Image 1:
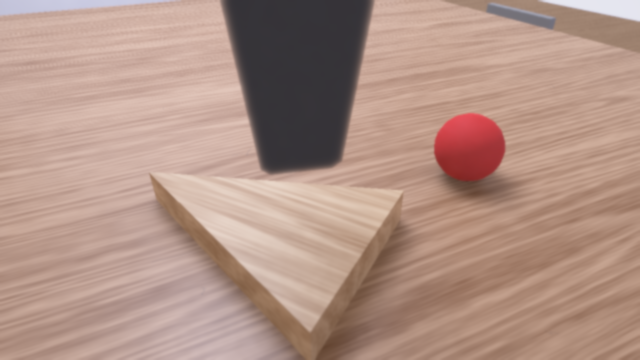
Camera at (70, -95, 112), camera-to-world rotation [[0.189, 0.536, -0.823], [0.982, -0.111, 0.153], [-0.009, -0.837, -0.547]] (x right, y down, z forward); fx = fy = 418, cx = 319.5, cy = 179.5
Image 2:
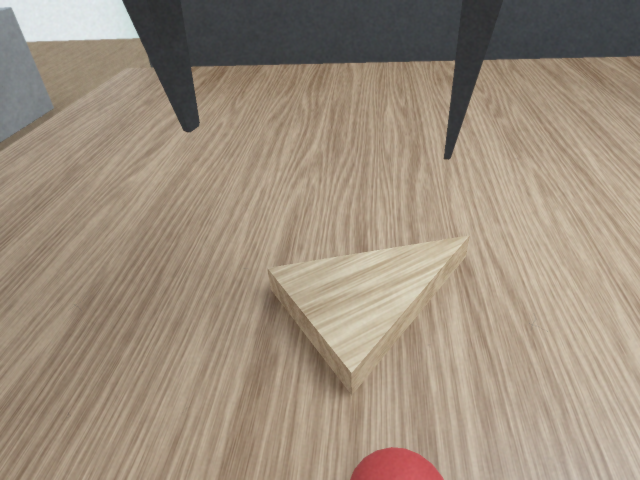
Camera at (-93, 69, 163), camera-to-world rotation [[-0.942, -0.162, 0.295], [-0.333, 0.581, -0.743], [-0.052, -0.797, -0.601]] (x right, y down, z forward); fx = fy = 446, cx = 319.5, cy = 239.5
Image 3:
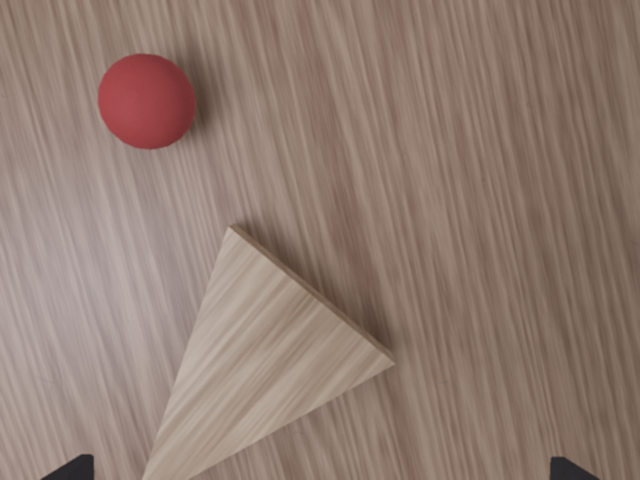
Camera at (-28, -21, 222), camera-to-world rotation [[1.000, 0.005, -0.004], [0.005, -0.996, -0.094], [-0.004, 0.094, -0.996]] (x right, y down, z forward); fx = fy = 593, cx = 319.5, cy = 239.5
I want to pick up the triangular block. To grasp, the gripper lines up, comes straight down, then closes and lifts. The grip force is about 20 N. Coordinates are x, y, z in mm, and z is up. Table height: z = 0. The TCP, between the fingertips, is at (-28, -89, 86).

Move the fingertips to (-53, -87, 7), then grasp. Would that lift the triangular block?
Yes
